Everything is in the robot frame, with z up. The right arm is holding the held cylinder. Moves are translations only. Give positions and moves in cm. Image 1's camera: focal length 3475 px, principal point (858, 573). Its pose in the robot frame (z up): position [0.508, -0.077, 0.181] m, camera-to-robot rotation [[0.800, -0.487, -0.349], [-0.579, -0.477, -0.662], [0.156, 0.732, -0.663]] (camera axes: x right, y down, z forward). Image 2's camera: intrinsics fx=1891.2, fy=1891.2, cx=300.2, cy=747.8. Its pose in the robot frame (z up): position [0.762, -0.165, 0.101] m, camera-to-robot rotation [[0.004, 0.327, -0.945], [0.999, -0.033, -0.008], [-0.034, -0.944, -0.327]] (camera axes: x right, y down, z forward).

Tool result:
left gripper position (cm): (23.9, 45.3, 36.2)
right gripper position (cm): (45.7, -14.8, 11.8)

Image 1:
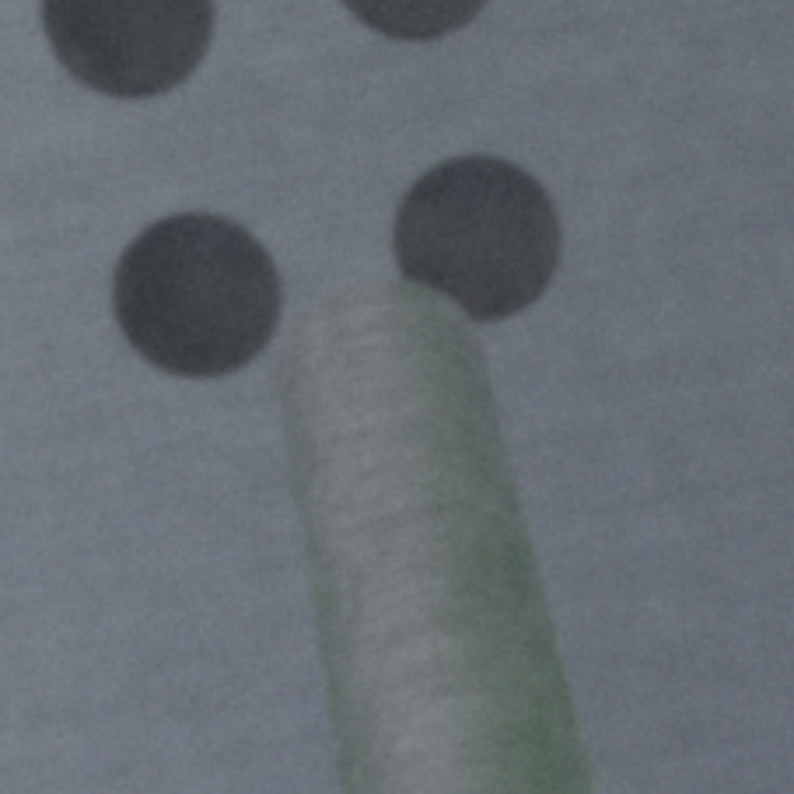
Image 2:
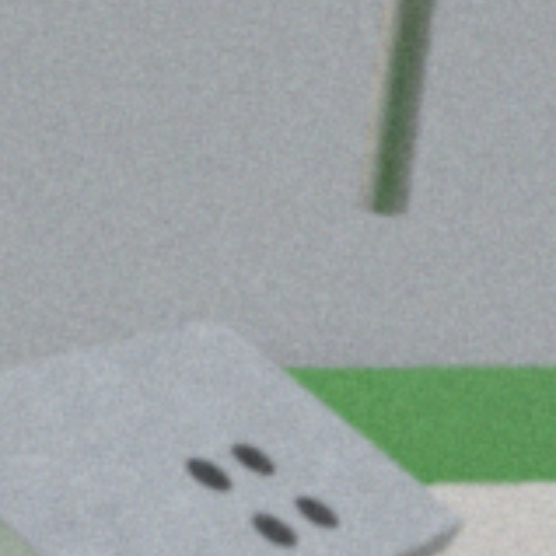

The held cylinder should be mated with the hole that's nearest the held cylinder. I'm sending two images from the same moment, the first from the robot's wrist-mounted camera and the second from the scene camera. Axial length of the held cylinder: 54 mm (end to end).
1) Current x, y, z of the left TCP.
(23.9, 45.3, 36.2)
